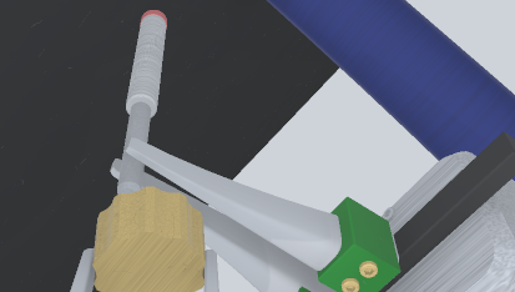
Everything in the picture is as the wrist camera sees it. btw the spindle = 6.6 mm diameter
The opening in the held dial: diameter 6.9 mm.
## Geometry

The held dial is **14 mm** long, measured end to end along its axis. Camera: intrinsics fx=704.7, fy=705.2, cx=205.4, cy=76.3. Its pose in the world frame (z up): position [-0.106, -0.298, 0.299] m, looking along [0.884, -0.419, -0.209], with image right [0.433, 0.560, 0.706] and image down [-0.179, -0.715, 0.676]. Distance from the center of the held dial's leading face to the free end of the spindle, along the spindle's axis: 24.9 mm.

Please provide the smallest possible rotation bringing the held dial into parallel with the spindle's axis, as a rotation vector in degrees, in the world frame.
[0, -4, 0]
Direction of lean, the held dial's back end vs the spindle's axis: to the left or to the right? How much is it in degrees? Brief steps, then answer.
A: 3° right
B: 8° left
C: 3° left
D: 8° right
Leading end at (150, 227)
10 mm back along its center line: (150, 260)
If it were straight, that would be at (147, 259)
The difference has a component of 2.7 px to the right
At about 4.59 px/mm, that's 2.7 / 4.59 = 0.6 mm
Its back end leans asin(0.6 / 10) = 3° that way, so its leading end points to the left
Answer: A
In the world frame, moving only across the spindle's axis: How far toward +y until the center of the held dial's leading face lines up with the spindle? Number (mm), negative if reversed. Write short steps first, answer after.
Move to the right ≈ -6.4 mm, along [0.47, 0.44, 0.77]
Move away from the viewer ≈ 11.9 mm, along [0.23, -0.90, 0.37]
y: -6.4 × 0.44 + 11.9 × -0.9 = -13.5 mm
Answer: -13.5
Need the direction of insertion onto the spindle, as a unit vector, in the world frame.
[0.85, 0.00, -0.52]
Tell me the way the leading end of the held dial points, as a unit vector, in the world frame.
[0.82, 0.00, -0.58]
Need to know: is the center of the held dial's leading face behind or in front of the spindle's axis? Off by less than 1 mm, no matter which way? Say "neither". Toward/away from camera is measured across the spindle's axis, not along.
In front
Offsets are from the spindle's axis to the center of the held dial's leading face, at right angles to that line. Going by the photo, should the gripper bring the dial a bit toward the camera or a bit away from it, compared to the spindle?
A bit away from the camera, 11.9 mm.
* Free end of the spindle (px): (128, 194)
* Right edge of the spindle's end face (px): (135, 194)
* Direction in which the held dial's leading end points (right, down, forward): [-0.05, -0.54, 0.84]
